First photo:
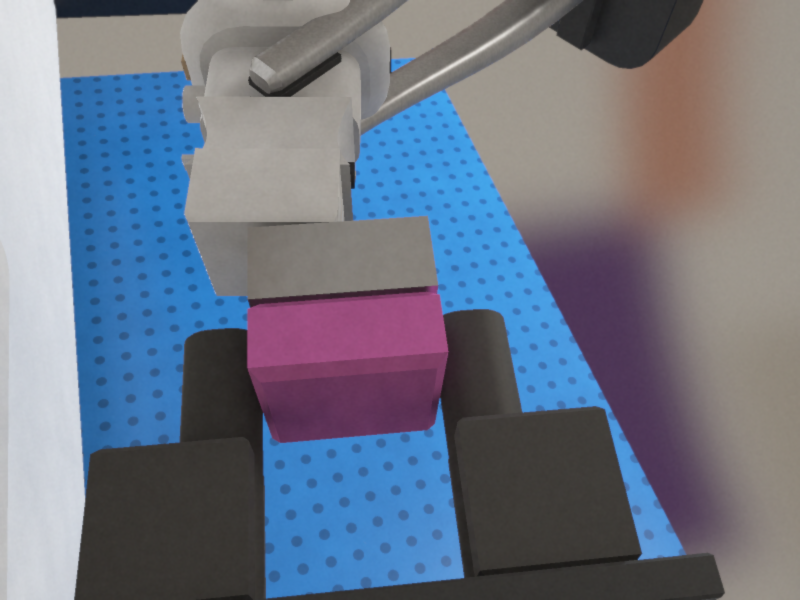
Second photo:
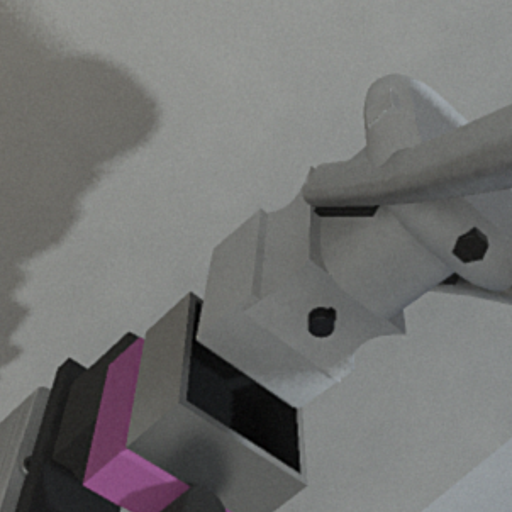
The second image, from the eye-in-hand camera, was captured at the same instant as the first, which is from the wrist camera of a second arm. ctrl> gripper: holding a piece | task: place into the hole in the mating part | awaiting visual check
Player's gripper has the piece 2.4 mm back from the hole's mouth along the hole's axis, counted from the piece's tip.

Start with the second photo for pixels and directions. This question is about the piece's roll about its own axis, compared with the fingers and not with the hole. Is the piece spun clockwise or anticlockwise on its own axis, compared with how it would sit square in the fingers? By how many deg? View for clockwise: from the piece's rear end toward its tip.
1° clockwise

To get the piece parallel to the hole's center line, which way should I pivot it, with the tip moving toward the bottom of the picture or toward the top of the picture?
Down

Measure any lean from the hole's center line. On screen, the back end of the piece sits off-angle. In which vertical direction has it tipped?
Down

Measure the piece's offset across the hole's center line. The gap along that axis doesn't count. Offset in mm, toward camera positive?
-11 mm

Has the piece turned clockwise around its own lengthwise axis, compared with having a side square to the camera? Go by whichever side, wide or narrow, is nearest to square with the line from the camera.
No
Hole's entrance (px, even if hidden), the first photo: [342, 270]
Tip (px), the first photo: [270, 261]
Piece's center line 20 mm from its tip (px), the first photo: [278, 177]
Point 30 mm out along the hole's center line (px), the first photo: [333, 147]
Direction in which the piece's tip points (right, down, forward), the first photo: [0.01, 0.86, -0.50]
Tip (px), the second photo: [250, 328]
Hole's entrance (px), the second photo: [246, 383]
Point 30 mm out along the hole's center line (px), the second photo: [359, 288]
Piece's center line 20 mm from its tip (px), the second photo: [320, 273]
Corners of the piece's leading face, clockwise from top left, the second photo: [211, 255], [296, 318], [293, 406], [196, 339]
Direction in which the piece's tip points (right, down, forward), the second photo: [-0.69, 0.61, 0.38]
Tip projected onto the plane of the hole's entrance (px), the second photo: [243, 335]
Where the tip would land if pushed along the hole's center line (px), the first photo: [271, 272]

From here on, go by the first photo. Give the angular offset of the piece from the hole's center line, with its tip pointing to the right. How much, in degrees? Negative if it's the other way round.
-5
